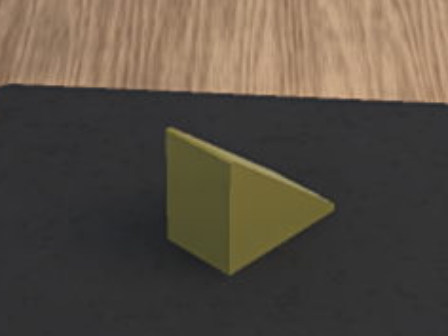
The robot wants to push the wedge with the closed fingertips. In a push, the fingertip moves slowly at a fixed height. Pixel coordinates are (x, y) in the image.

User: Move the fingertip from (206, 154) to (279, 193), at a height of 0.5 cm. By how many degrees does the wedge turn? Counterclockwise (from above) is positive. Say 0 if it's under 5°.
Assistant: -43
